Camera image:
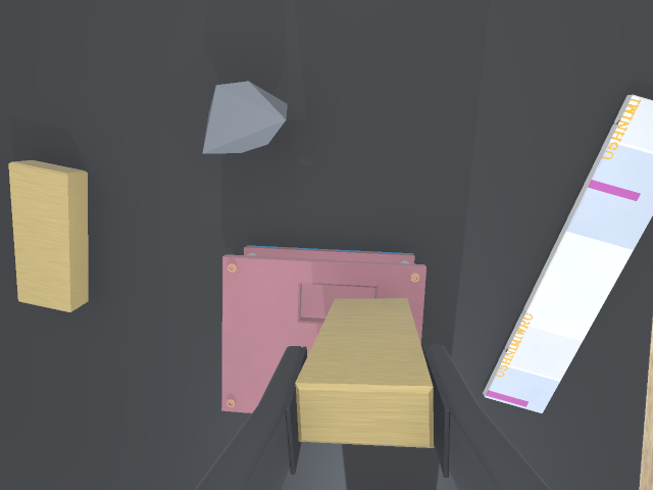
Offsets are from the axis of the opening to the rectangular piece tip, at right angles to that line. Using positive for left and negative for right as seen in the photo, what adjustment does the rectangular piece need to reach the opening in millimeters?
+17 mm

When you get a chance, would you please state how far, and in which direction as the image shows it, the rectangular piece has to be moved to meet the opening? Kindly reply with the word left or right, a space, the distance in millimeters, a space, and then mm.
left 17 mm

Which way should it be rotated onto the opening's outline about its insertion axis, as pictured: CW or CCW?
CW

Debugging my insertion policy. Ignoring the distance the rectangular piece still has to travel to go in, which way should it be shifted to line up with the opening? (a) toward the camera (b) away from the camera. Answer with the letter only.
a

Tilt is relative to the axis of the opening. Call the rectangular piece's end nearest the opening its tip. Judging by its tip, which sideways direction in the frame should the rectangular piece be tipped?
Left
